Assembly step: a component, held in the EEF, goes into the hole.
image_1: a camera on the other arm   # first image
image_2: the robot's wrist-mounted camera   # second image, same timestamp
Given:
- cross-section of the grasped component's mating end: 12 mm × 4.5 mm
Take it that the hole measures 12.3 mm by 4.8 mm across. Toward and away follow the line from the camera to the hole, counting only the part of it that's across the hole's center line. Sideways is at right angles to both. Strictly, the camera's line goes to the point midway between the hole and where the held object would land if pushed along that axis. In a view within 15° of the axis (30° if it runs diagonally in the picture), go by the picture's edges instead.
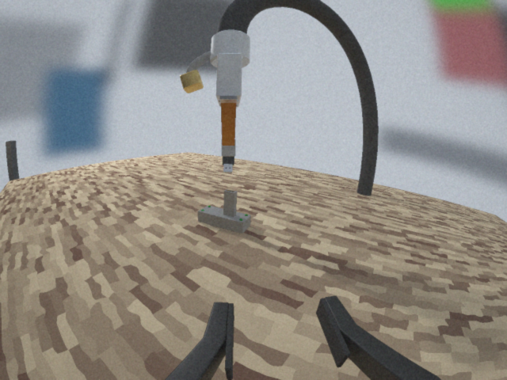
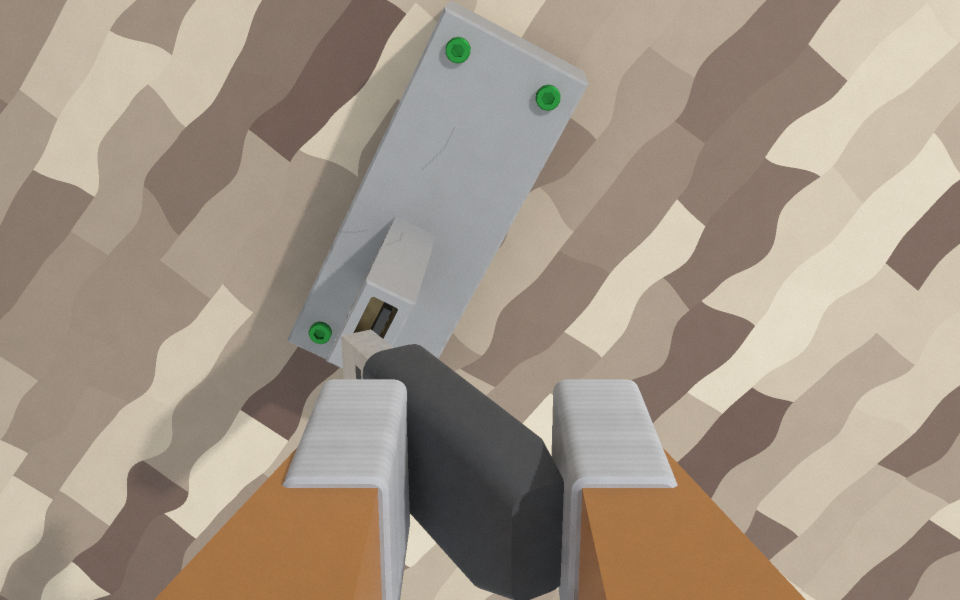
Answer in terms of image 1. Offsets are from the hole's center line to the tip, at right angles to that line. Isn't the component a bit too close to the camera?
No
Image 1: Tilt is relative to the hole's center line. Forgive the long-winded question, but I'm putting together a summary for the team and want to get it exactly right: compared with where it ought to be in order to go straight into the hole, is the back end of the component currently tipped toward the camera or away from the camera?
Away
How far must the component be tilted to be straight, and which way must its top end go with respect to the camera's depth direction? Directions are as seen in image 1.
33 degrees, top end toward the camera
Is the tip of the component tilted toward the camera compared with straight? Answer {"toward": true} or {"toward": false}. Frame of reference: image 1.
{"toward": true}
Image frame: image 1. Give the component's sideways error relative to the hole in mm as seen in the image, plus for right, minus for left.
-5.1 mm
